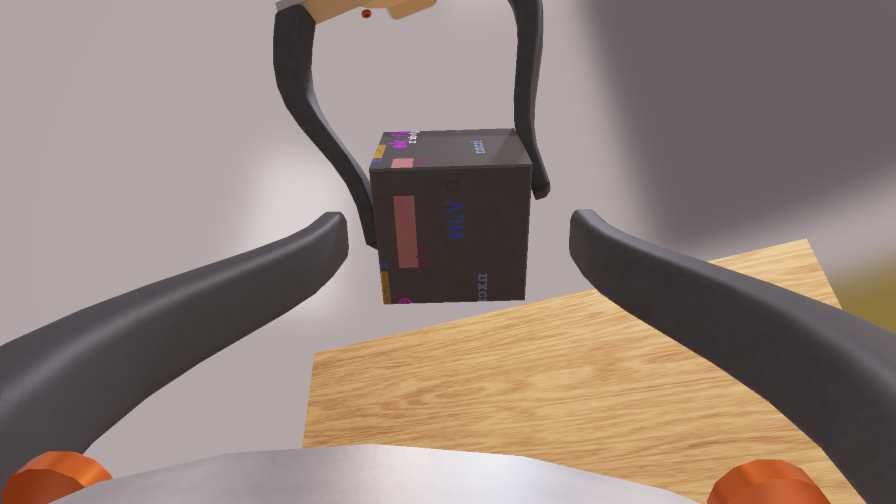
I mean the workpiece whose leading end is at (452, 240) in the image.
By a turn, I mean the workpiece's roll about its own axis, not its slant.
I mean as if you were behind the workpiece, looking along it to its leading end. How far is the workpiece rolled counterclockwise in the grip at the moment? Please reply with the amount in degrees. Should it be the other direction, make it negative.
18.4
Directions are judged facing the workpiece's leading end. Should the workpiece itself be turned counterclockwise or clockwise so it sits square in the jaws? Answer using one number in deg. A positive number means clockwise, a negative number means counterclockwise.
-18.4
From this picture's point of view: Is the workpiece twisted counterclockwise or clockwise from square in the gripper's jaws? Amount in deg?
clockwise, 18.4 degrees
